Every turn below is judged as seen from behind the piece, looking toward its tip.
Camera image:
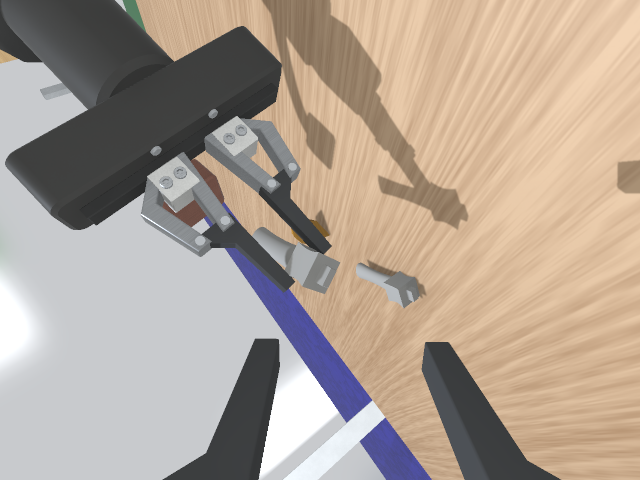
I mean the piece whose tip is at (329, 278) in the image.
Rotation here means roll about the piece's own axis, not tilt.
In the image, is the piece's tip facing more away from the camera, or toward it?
toward

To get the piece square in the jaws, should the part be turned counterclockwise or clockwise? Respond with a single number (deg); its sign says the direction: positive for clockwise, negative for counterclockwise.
-28

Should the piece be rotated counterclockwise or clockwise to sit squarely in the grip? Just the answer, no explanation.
counterclockwise
